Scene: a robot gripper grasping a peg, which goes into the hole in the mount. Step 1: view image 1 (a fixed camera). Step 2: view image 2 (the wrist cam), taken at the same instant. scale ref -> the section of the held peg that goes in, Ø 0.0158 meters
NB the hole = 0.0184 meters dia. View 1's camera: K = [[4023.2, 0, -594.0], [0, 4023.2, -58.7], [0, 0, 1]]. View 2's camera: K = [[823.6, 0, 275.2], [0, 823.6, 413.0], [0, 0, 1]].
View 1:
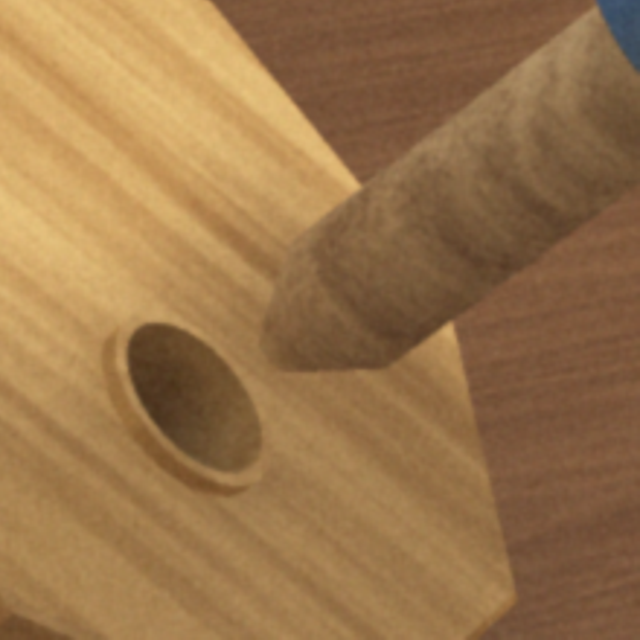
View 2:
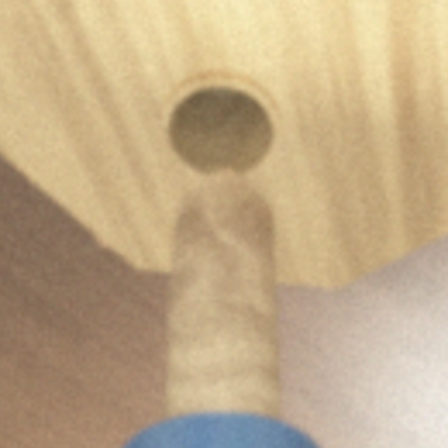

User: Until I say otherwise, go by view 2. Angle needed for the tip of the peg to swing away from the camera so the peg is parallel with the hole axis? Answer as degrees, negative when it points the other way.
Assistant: 1
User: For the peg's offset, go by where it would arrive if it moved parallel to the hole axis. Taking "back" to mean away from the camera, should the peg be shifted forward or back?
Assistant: forward
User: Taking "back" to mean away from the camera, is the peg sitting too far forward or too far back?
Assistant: too far back
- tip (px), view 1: (277, 350)
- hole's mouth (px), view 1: (194, 397)
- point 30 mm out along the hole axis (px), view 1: (394, 239)
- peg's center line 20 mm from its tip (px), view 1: (416, 246)
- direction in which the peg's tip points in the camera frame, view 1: [-0.56, 0.58, 0.59]
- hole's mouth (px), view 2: (220, 133)
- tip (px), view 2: (224, 181)
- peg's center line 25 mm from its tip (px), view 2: (223, 290)
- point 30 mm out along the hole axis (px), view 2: (219, 253)
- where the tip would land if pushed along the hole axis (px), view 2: (224, 141)
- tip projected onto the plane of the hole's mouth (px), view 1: (207, 405)
